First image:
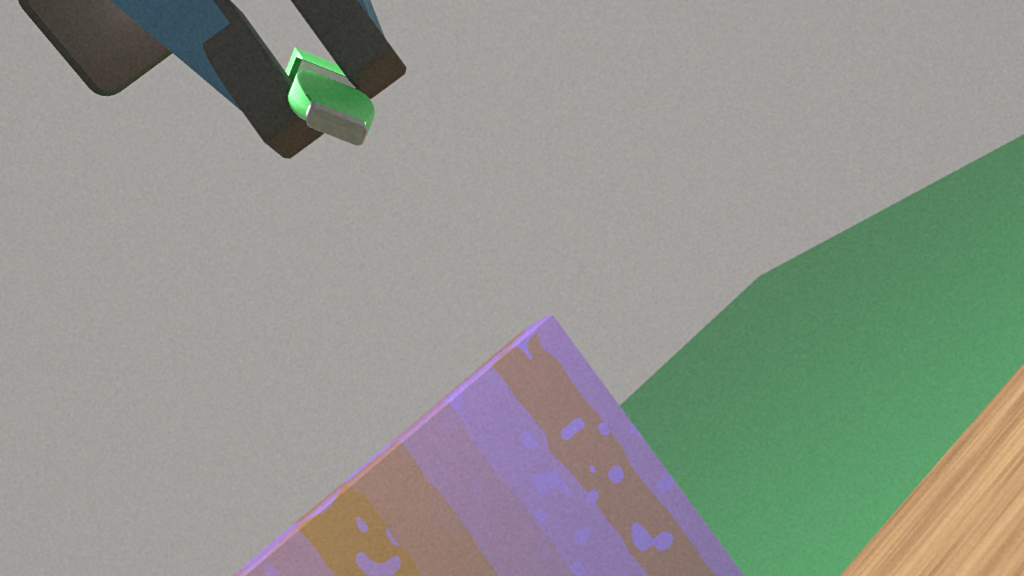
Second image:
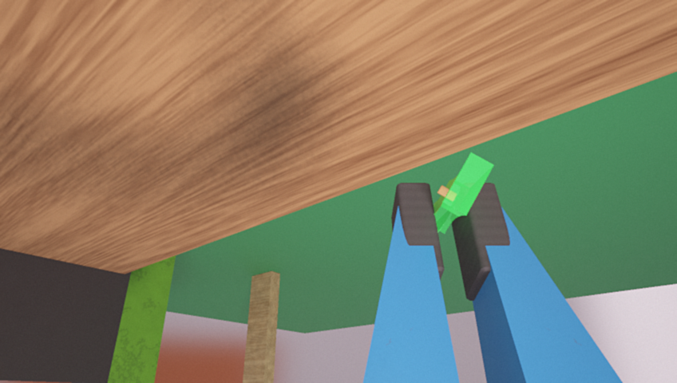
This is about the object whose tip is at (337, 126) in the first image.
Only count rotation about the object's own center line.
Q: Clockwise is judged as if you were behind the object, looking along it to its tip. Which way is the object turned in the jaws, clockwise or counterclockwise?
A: Clockwise
